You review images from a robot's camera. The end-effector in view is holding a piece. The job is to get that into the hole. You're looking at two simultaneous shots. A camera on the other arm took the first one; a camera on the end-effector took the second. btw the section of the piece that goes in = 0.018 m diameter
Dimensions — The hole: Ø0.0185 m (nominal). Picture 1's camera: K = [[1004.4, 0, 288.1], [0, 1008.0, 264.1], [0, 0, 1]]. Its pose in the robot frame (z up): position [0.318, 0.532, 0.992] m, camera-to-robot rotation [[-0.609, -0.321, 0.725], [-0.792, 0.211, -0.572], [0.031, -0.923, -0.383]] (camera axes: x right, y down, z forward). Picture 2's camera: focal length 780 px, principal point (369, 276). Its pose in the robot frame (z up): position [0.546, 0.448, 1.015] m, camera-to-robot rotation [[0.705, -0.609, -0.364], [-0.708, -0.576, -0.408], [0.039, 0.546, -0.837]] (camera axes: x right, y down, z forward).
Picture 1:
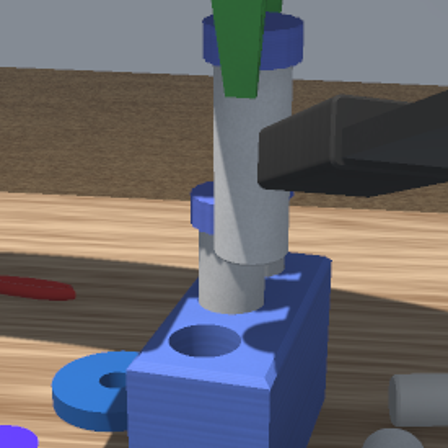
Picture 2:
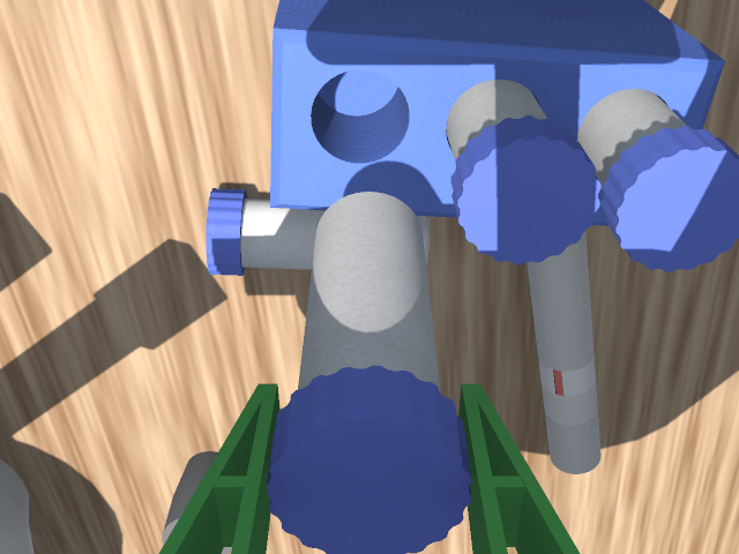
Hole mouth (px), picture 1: (205, 340)
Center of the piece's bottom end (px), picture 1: (251, 252)
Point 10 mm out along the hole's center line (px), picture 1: (204, 304)
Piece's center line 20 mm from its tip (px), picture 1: (252, 175)
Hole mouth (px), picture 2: (360, 118)
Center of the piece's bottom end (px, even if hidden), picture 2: (369, 236)
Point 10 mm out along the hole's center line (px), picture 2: (361, 139)
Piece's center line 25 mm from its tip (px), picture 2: (369, 324)
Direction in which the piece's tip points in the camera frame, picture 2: [0.00, -0.54, 0.84]
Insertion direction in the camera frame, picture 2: [-0.04, -0.55, 0.84]
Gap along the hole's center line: 25 mm
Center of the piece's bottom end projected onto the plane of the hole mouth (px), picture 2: (364, 173)
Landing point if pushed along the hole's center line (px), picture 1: (249, 343)
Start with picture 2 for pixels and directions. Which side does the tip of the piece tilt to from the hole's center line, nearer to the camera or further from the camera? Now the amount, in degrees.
0 degrees
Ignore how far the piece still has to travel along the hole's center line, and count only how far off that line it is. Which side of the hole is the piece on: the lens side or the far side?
the far side
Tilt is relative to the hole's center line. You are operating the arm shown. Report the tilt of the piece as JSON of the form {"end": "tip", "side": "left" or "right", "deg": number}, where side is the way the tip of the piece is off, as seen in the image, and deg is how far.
{"end": "tip", "side": "right", "deg": 2}
